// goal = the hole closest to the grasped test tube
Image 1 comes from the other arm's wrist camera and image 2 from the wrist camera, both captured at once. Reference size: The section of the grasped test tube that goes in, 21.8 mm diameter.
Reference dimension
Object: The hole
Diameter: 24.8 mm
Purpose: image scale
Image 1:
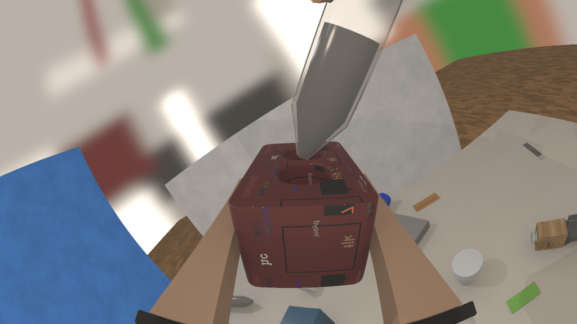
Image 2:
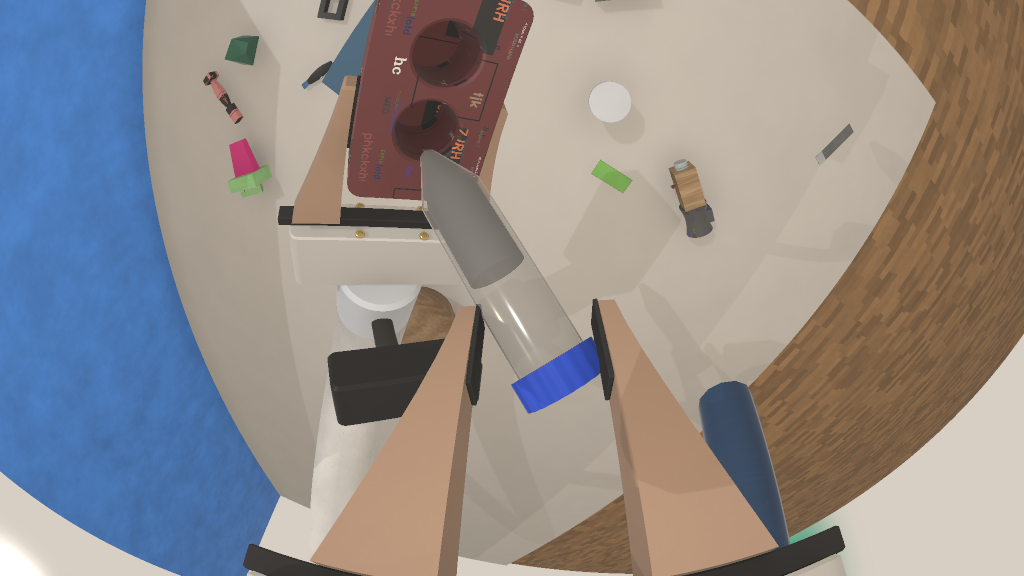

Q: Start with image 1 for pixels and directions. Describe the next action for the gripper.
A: Swing the grasped test tube's tail end 21° left and 19° farther from the camera, pivoting on its tip. Move the grasped test tube 5.1 mm farther from the camera. Then slide it straight in.
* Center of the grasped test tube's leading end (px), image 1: (303, 155)
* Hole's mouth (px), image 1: (304, 171)
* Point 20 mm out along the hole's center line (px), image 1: (302, 127)
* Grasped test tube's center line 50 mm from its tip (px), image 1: (352, 33)
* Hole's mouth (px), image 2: (427, 132)
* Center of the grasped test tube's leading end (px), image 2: (427, 154)
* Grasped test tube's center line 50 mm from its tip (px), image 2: (497, 271)
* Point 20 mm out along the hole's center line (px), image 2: (437, 154)
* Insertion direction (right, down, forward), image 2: [-0.33, -0.70, 0.64]
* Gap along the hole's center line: 9.4 mm
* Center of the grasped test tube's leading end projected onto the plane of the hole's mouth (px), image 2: (423, 144)
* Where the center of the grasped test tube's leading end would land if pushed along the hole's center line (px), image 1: (303, 176)
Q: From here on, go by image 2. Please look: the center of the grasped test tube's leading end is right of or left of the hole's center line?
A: Left
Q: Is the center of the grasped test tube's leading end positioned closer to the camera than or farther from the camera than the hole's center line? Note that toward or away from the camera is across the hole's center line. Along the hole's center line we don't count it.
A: Farther
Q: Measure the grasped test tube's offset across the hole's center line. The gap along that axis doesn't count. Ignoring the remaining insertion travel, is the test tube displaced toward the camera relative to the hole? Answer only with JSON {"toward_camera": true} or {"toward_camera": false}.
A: {"toward_camera": false}
